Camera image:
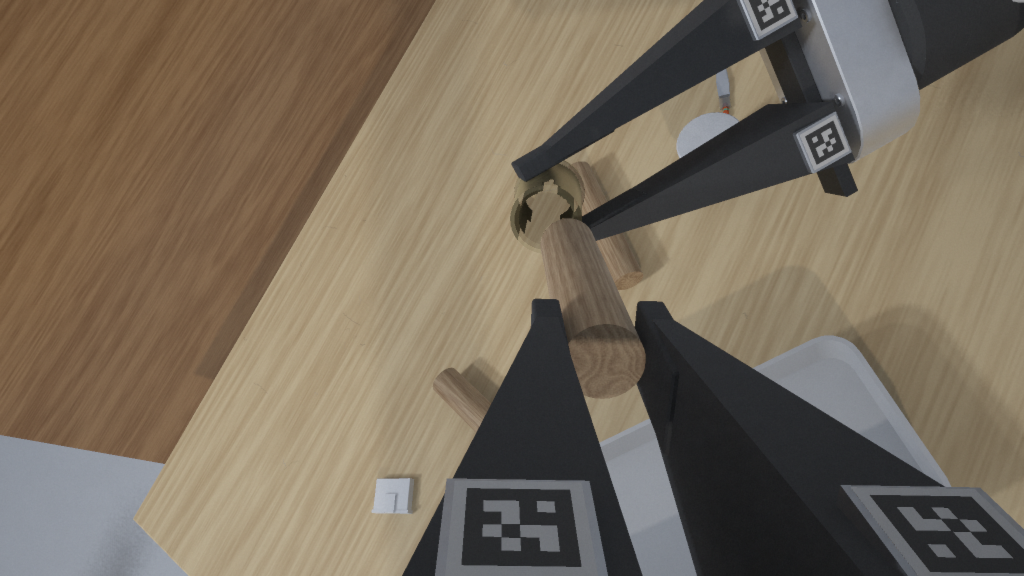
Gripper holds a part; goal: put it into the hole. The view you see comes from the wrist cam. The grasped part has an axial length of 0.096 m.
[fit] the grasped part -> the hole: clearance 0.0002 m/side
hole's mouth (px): (545, 220)
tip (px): (567, 244)
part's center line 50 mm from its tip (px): (582, 293)
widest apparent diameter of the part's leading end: 54 px
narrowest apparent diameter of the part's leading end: 51 px
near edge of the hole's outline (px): (547, 193)
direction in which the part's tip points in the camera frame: [-0.01, -0.35, 0.94]
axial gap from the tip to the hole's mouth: 1 mm
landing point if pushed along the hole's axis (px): (567, 243)
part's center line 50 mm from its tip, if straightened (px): (565, 299)
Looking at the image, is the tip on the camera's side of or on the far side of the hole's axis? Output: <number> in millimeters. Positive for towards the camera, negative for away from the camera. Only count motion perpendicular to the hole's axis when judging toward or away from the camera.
-9
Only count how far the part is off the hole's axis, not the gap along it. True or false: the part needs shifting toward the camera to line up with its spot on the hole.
True
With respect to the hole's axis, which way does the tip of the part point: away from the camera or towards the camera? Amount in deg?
away, 3°
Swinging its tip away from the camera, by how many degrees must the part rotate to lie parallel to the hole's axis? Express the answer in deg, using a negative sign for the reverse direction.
-3
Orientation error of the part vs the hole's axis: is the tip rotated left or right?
left
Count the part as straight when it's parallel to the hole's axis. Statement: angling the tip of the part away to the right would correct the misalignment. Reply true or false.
true
